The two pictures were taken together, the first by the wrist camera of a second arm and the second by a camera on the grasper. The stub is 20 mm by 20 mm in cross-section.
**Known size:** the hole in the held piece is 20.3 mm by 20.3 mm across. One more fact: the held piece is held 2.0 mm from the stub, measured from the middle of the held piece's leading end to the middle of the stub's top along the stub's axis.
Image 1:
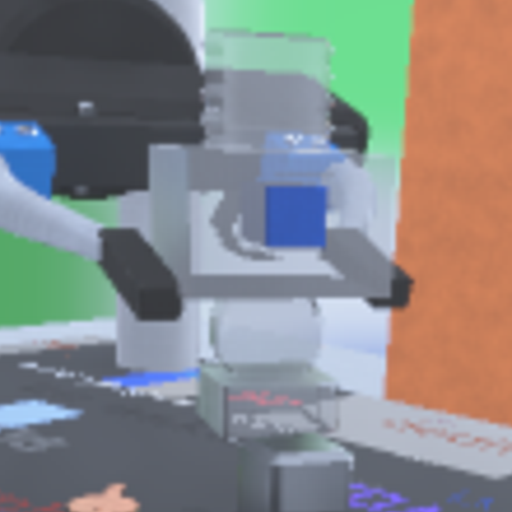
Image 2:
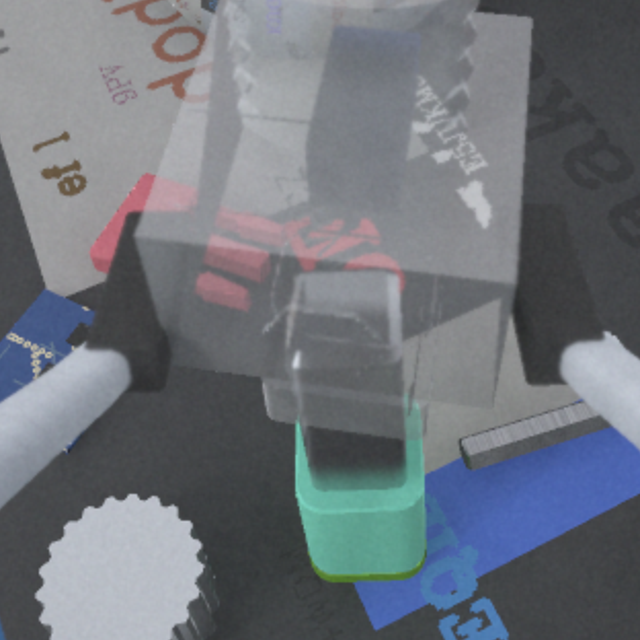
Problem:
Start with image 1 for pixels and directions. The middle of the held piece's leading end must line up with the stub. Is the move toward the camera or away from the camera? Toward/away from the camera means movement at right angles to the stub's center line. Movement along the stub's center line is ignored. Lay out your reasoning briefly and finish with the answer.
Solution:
Image 1: lower end at (266,422), stub at (296,442)
Image 2: lower end at (356,359), stub at (343,309)
Let g be the gap along the axis, d the offset away from image 1's camera, and s the offset to the right in image 1
s ≈ -6.9 mm
In image 1 it looks 4.1 mm out along the axis: 0.97 g + 0.25 d = 4.1
In image 2 it looks -8.2 mm out along the axis: 0.54 g - 0.72 d + 0.44 s = -8.2
Solving: g = 2.0 mm, d = 8.7 mm
Answer: Toward

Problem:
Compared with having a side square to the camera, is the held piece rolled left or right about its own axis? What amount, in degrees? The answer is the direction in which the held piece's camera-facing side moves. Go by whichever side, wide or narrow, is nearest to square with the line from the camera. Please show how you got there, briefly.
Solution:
Across its lower end, its midline runs from (209,426) to (321,419)
Square to the camera, that would run from (208,422) to (323,422)
So it's rolled about 15° right
Answer: Right, 15°

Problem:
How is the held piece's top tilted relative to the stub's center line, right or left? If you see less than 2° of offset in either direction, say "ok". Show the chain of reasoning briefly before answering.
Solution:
Lower end at (266,422)
50 mm back along its center line: (267,198)
If it were straight, that would be at (278,199)
The difference has a component of 11.4 px left
At about 4.67 px/mm, that's 11.4 / 4.67 = 2.4 mm
Its top leans asin(2.4 / 50) = 3° that way, so its lower end points right
Answer: Left

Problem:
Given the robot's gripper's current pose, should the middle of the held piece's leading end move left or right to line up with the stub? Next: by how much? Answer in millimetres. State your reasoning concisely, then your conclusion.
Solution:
Lower end at (266,422), stub at (296,442)
Gap along the axis ≈ 2.0 mm
Pushed straight on, it lands at (265,431)
Its miss has a component of 31.4 px left
Scale that way ≈ 4.53 px/mm
Offset = 31.4 / 4.53 = 6.9 mm
Answer: Right, 6.9 mm

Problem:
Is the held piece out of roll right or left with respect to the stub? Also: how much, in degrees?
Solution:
Left, 10°

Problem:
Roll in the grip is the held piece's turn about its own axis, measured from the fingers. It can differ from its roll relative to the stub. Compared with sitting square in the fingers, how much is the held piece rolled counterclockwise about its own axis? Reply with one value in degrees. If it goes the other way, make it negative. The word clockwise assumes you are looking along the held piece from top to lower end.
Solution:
-10
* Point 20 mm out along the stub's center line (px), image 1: (302,353)
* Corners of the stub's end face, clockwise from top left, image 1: (248,435), (312,431), (346,449), (279,454)
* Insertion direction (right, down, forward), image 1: [-0.09, 0.97, 0.21]
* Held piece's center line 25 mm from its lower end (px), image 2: (354,276)
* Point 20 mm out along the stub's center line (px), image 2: (335,241)
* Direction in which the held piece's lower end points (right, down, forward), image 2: [0.02, 0.67, 0.74]
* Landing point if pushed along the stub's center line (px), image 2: (357,365)
